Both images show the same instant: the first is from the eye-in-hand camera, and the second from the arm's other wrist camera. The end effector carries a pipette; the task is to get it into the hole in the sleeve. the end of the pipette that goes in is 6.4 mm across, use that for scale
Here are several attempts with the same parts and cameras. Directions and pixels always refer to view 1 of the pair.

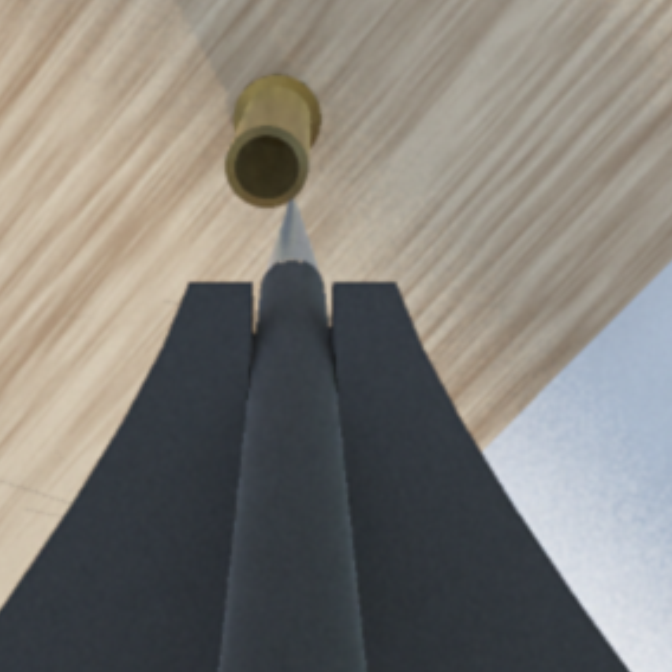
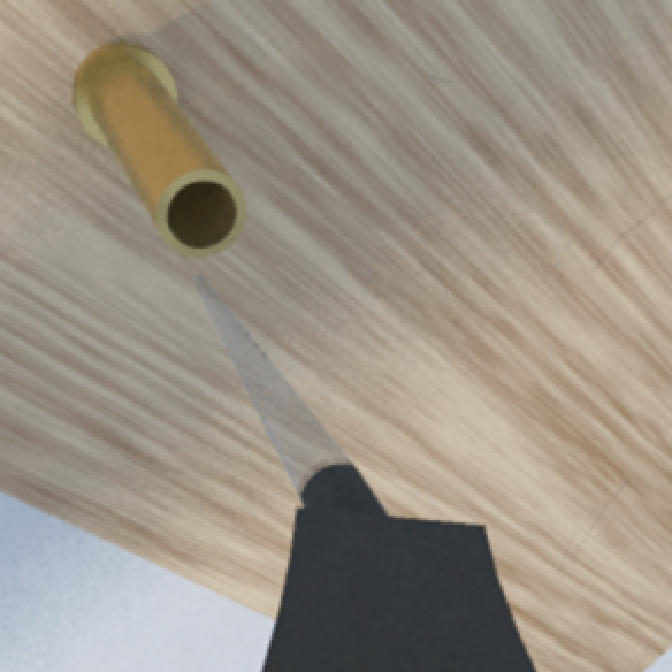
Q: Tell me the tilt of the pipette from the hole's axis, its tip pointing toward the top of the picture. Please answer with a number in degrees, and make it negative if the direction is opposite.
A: -2
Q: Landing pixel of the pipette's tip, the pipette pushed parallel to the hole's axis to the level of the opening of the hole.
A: [293, 189]
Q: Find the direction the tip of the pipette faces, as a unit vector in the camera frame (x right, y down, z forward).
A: [0.00, -0.26, 0.97]

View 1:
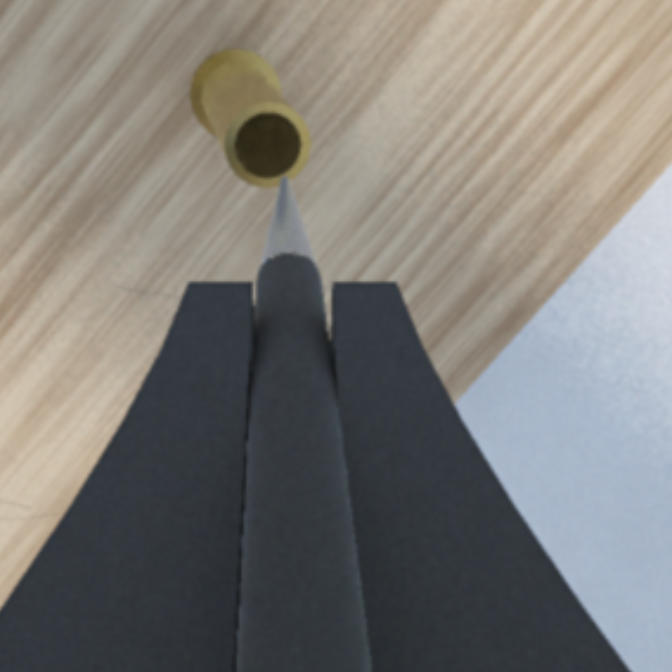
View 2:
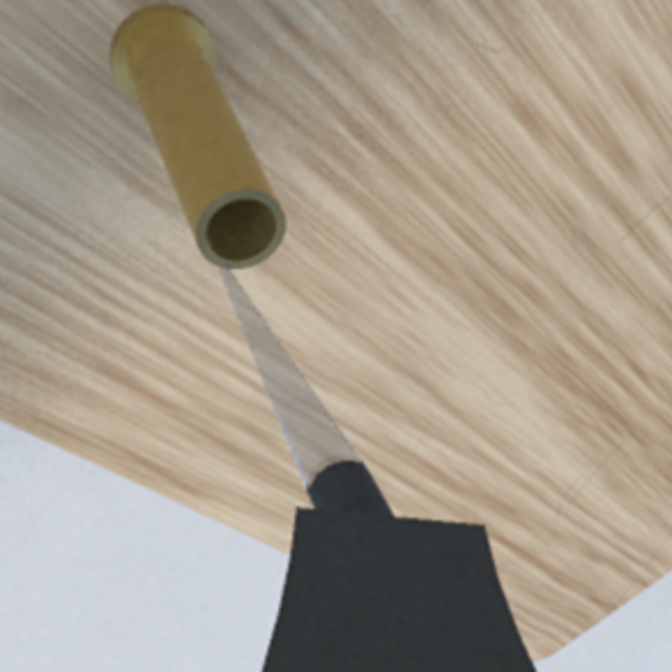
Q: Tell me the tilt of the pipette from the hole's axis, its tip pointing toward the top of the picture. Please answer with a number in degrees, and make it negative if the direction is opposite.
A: 0
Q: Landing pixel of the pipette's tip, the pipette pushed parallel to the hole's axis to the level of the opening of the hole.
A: [279, 171]
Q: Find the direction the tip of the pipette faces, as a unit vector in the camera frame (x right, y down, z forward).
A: [-0.02, -0.31, 0.95]

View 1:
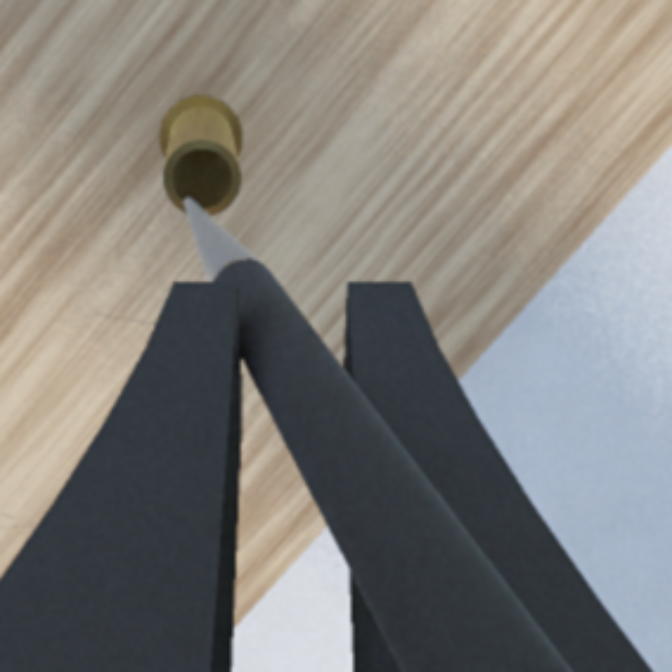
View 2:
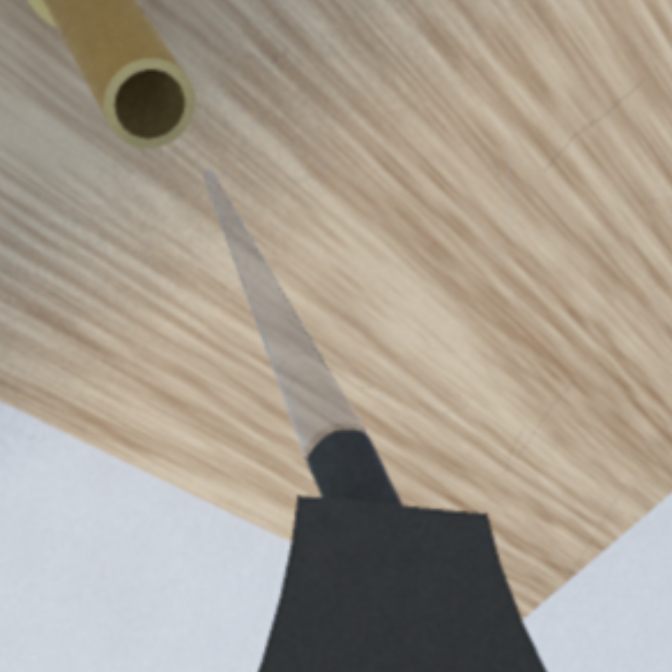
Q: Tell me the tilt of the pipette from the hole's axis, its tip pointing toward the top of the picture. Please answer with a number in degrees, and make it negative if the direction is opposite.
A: 0
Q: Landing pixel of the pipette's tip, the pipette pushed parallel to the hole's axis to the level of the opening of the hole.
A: [189, 173]
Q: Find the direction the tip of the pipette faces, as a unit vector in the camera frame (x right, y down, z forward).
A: [-0.21, -0.26, 0.94]
